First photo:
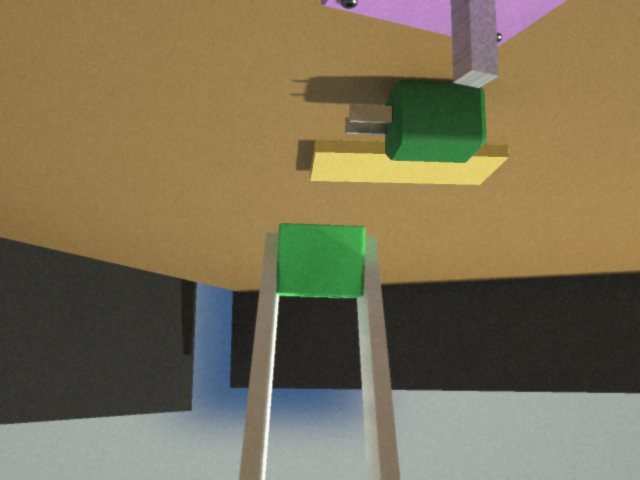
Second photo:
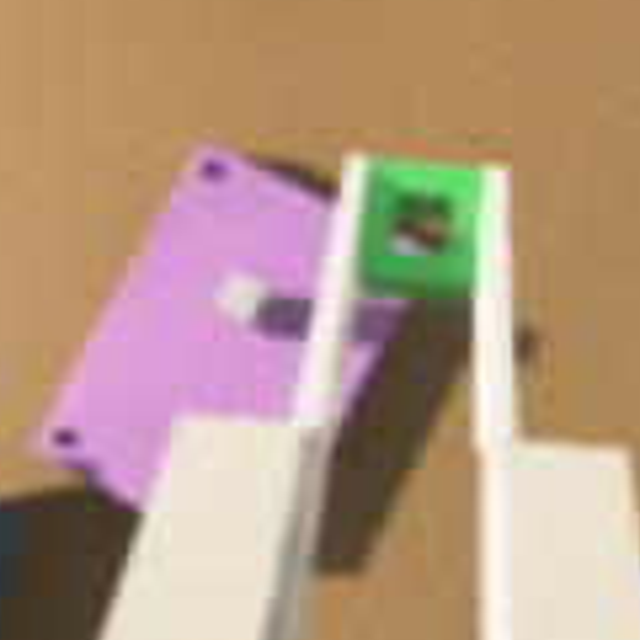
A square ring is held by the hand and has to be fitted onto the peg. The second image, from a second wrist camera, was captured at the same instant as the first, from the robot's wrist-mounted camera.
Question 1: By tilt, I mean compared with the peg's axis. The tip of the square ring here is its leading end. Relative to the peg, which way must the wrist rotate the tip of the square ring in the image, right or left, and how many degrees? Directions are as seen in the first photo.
Left, 2 degrees

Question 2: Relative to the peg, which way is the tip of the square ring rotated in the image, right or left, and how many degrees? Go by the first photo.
Right, 2 degrees

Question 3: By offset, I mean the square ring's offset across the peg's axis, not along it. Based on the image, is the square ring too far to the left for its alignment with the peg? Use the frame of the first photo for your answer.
Yes

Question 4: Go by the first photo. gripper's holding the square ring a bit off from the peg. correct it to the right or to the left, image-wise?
to the right

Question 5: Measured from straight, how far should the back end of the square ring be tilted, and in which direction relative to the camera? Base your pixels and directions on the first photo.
5°, toward the camera

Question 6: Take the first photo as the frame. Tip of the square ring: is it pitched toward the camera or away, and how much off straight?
Toward, 5°

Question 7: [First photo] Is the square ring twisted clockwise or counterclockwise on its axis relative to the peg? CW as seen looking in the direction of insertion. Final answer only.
counterclockwise

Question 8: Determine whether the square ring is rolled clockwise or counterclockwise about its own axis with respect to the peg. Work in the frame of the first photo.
counterclockwise

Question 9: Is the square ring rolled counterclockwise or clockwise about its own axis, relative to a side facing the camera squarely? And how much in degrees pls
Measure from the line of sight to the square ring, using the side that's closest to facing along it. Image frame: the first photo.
1° clockwise

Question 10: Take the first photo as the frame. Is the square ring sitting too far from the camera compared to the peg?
Yes

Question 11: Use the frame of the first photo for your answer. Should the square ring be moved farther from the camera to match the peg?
No
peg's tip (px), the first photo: (475, 79)
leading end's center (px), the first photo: (321, 229)
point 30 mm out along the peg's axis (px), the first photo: (480, 205)
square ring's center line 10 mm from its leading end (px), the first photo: (319, 273)
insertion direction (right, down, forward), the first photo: [0.01, -0.98, 0.19]
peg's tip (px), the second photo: (240, 297)
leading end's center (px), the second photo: (420, 247)
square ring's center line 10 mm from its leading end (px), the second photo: (421, 230)
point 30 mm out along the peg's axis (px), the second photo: (211, 272)
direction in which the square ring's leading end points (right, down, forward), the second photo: [-0.02, 0.28, 0.96]
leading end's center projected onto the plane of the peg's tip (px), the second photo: (423, 279)
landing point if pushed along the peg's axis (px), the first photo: (321, 87)

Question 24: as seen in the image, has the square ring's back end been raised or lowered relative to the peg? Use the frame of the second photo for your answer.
it's been raised.

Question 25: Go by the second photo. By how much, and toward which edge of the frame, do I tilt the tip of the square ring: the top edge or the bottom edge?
5° toward the top edge

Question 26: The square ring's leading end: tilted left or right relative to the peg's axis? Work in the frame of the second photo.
left
